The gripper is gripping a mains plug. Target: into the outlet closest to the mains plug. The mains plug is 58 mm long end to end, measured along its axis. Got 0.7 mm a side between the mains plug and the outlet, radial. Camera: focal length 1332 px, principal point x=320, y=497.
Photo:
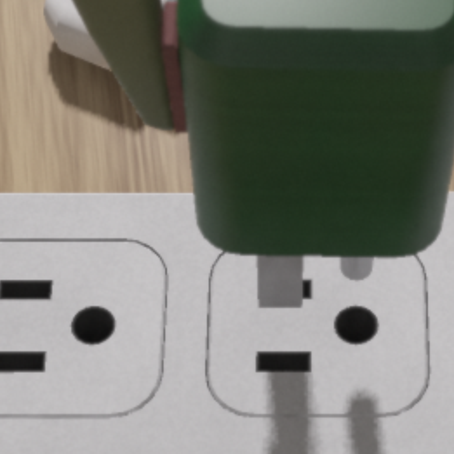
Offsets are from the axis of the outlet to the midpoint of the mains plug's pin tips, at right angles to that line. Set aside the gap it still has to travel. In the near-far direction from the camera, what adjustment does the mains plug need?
Move it nearer the camera.

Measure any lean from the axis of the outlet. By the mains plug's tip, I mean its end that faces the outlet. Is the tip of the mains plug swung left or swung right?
It's swung left.

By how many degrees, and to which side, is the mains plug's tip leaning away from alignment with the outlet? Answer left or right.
2 degrees, left
